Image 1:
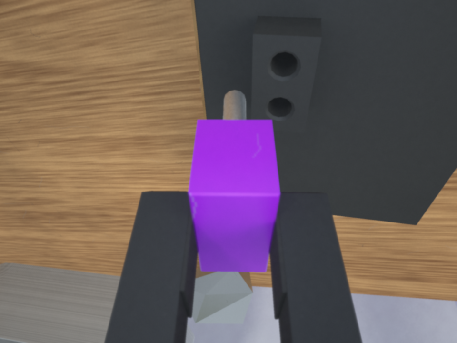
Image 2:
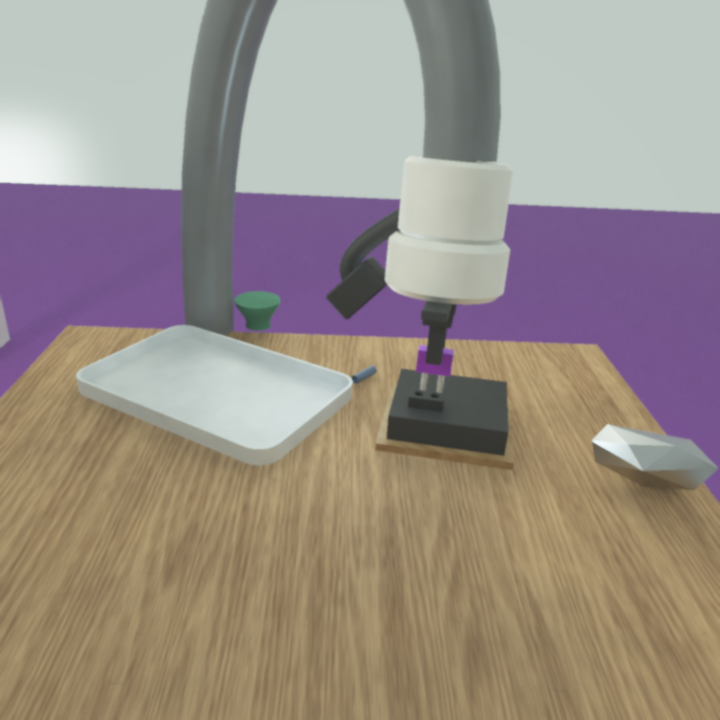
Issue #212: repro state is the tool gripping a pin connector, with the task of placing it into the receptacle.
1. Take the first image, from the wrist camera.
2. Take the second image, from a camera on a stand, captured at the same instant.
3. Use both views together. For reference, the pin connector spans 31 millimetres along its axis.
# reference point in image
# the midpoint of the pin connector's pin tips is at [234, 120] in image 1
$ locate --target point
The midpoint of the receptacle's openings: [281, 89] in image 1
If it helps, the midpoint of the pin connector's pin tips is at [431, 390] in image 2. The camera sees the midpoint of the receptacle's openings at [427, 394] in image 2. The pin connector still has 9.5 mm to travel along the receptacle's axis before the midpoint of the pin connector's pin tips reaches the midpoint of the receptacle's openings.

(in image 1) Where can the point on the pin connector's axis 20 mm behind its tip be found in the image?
[234, 187]

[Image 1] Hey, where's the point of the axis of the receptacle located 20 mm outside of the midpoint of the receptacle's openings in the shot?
[275, 145]

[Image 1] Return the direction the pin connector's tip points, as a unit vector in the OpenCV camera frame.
[0.02, -0.74, 0.67]

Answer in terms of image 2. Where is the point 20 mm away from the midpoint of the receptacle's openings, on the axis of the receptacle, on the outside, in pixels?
[429, 371]

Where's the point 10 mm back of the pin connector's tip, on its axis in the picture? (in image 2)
[432, 377]

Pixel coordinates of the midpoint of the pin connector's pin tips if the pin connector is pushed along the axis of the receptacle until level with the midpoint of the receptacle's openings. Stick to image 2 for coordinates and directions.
[430, 401]

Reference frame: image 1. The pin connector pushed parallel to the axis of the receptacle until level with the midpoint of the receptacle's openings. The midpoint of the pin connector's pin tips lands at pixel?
[240, 96]

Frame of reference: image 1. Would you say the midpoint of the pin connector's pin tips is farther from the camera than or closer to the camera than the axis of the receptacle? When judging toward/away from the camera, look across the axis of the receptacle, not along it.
farther

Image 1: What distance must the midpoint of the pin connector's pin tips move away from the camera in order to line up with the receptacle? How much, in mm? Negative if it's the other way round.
-4

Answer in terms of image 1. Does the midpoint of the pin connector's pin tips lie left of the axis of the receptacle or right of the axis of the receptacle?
left

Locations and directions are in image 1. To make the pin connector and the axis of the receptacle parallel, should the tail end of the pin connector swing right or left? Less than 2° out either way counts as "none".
left

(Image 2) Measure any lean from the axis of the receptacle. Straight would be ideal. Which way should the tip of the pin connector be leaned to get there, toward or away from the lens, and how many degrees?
Away from the lens, 9°

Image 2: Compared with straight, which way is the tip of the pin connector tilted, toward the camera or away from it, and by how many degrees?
Toward the camera, 9°

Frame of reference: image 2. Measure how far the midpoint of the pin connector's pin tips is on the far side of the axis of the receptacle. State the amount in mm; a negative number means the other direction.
-10

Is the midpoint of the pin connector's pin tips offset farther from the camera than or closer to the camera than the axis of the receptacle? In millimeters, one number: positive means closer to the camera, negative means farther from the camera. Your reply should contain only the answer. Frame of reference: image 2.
10
